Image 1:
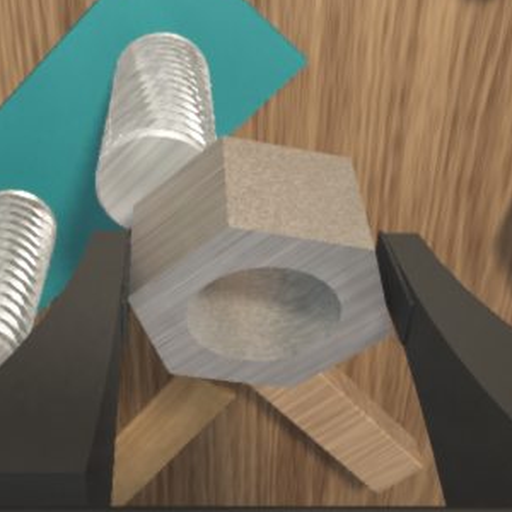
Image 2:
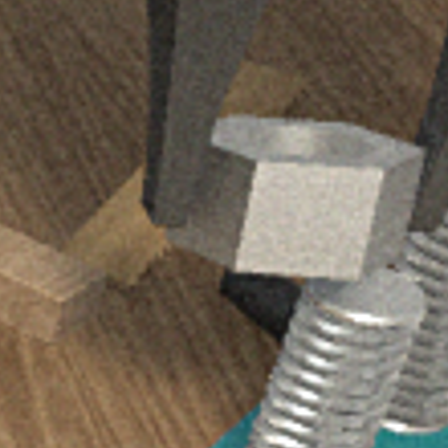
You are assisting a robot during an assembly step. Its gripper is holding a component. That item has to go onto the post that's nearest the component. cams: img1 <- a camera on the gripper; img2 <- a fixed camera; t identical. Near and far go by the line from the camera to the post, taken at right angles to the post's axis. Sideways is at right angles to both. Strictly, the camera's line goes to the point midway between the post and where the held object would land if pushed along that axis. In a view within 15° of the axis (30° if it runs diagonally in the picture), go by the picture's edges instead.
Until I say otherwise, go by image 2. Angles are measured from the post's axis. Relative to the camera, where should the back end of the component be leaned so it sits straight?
Toward the camera
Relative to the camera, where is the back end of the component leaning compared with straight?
Away from the camera
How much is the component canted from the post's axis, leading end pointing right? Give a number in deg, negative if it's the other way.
6
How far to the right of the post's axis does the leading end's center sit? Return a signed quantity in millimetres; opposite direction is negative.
-18
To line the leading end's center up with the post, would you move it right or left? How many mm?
18 mm right
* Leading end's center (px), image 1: x=253, y=223
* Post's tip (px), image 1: x=157, y=187
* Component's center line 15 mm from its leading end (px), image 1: x=260, y=290
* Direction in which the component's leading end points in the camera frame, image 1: [-0.01, -0.65, 0.76]
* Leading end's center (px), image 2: x=281, y=249
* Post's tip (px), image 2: x=366, y=288
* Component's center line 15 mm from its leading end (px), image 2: x=298, y=170
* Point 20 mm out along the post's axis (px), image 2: x=400, y=194
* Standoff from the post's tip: 6 mm
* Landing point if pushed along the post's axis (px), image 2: x=272, y=276
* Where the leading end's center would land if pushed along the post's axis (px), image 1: x=251, y=206
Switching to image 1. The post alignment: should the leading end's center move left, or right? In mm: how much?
17 mm left
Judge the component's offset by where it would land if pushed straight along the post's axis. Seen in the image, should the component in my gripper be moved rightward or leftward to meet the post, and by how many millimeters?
Leftward, 17 mm
